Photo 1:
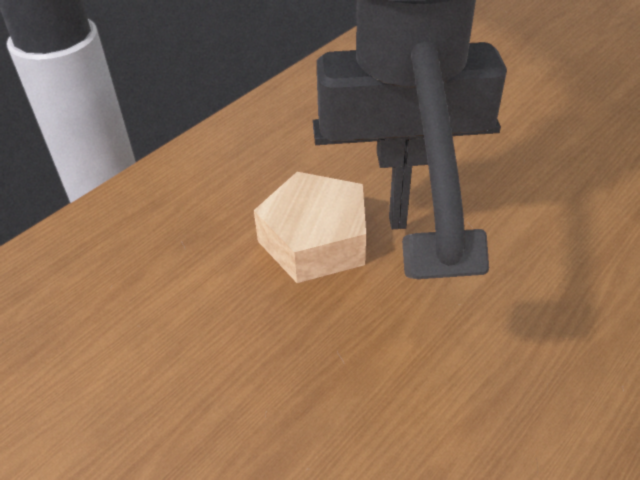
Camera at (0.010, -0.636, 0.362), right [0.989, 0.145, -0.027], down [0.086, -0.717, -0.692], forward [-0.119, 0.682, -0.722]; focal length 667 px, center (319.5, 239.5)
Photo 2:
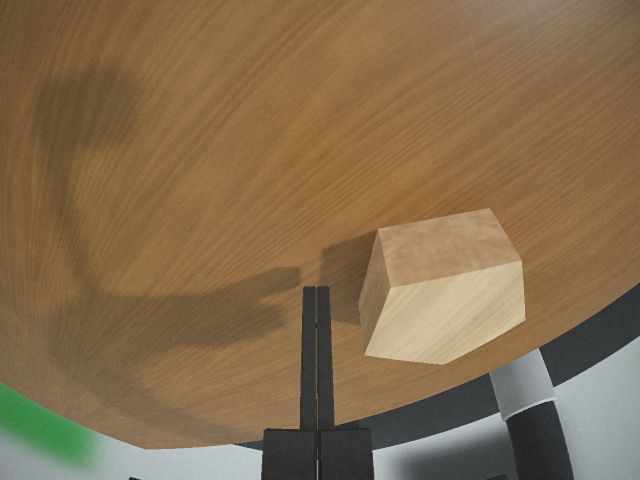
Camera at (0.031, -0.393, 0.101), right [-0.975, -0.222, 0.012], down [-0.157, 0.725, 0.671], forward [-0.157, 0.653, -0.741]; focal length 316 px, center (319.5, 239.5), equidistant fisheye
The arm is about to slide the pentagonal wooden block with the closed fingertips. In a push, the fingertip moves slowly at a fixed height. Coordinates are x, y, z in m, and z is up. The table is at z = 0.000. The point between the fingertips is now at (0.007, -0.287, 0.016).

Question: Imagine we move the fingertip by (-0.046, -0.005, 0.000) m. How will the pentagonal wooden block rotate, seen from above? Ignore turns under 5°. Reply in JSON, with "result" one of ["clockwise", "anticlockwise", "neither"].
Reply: {"result": "neither"}
